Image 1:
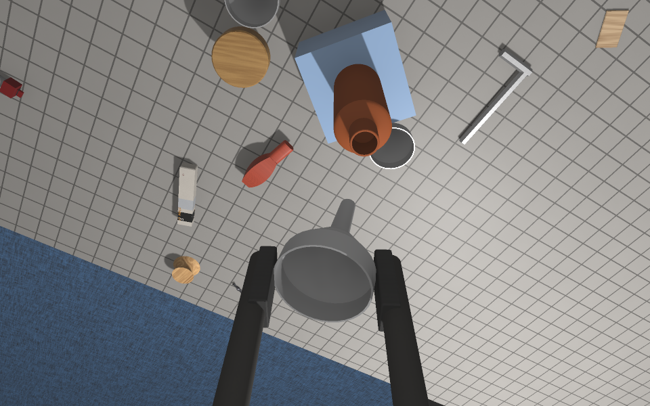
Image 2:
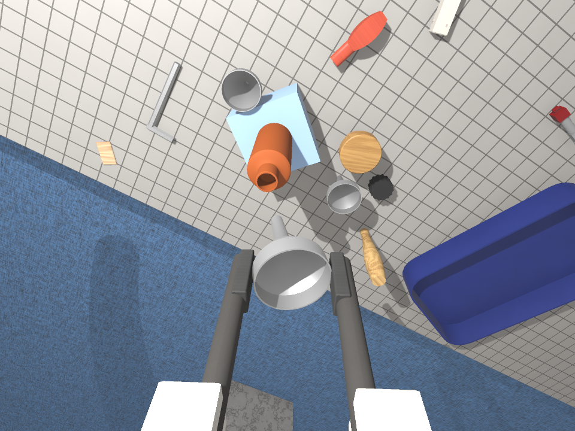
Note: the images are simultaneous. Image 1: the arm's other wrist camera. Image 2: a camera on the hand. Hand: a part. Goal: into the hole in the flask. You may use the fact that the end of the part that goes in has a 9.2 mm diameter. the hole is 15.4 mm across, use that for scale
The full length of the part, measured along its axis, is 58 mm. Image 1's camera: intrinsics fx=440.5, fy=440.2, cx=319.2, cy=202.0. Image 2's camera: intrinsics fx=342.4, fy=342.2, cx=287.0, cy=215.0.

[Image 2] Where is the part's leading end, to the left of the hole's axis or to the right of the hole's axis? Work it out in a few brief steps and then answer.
Leading end at [276, 220], hole at [266, 182]
Gap along the axis ≈ 63.4 mm
Pushed straight in, it lands at [281, 178]
Its miss has a component of 13.7 px right
Scale that way ≈ 1.26 px/mm
Offset = 13.7 / 1.26 = 10.9 mm
Answer: Right

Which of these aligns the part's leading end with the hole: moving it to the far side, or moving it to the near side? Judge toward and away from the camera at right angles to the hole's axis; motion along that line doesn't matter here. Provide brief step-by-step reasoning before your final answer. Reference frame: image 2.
Image 2: leading end at [276, 220], hole at [266, 182]
Image 1: leading end at [348, 205], hole at [364, 143]
Let g be the gap along the axis, d the offset away from image 2's camera, and s the offset to the right in image 2
s ≈ 10.9 mm
In image 2 it looks 22.4 mm out along the axis: 0.43 g + 0.9 d - 0.04 s = 22.4
In image 1 it looks 28.5 mm out along the axis: 0.43 g - 0.85 d - 0.29 s = 28.5
Solving: g = 63.7 mm, d = -5.0 mm
Answer: Far side

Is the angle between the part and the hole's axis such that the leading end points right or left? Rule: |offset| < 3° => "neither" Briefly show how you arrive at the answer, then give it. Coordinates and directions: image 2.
Leading end at [276, 220]
50 mm back along its center line: [290, 270]
If it were straight, that would be at [271, 271]
The difference has a component of 19.1 px right
At about 1.96 px/mm, that's 19.1 / 1.96 = 9.7 mm
Its tail end leans asin(9.7 / 50) = 11° that way, so its leading end points left
Answer: Left
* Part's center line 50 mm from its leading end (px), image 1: [326, 272]
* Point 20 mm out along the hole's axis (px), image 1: [366, 158]
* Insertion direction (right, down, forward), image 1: [0.03, -0.54, 0.84]
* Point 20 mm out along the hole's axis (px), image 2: [264, 193]
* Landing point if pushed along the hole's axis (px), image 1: [345, 147]
